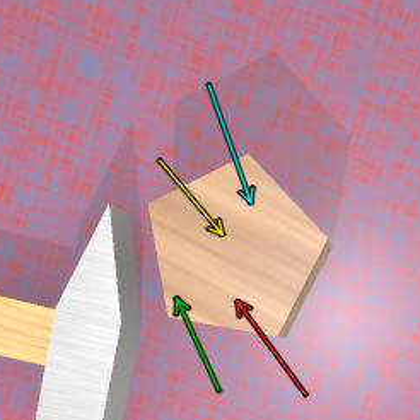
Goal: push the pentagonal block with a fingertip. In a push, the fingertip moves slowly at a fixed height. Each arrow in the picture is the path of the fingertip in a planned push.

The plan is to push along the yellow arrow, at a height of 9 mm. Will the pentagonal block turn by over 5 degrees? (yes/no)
no
